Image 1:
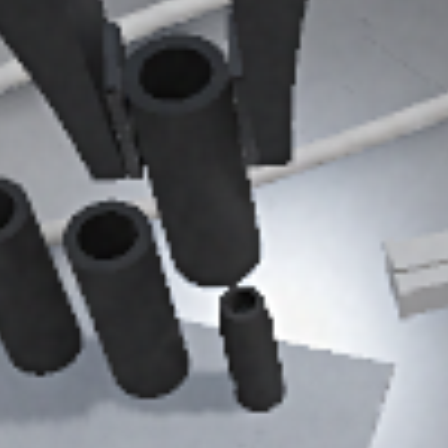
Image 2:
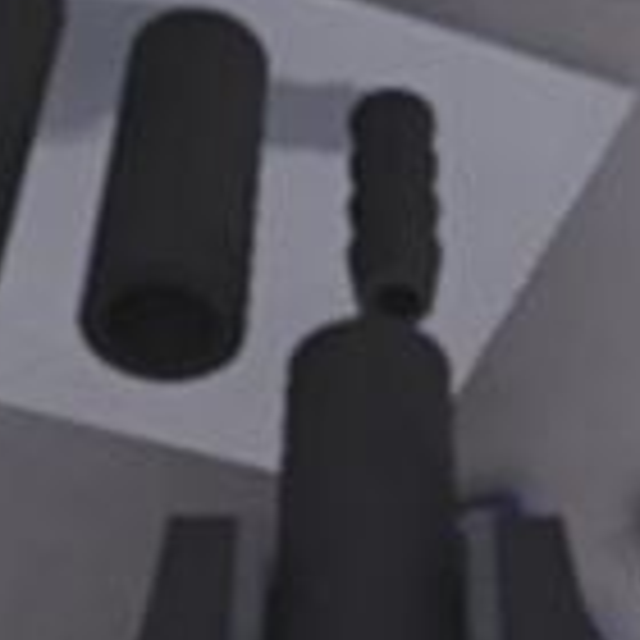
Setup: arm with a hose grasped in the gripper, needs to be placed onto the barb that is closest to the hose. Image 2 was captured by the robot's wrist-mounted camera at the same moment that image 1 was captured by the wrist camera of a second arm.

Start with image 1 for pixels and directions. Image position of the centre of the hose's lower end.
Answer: (217, 253)
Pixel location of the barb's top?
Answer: (241, 302)
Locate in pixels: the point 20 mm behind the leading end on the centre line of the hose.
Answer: (197, 170)
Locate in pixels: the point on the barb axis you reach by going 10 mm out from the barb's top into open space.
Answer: (233, 265)
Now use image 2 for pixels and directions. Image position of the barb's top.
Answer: (394, 302)
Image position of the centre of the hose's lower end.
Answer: (368, 372)
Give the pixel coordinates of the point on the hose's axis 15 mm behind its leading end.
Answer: (367, 503)
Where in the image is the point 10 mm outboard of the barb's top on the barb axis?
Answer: (395, 377)
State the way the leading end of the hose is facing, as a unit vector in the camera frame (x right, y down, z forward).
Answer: [0.01, -0.66, 0.75]
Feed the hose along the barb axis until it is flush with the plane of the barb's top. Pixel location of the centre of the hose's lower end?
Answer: (369, 287)
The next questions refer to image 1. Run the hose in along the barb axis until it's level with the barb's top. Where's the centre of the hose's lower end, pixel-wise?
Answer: (226, 294)
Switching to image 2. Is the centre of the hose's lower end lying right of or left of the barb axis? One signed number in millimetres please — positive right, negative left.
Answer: -2.5
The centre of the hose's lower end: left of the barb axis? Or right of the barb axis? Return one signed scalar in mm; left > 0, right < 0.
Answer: 2.5
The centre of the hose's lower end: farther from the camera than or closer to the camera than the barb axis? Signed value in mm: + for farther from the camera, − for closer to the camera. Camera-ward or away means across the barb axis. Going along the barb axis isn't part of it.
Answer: -2.0
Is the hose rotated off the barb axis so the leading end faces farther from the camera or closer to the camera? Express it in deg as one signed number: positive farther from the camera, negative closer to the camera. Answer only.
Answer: 0
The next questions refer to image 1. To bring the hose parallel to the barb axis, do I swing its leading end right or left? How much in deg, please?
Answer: 0 degrees
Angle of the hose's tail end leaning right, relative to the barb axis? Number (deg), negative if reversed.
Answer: 0
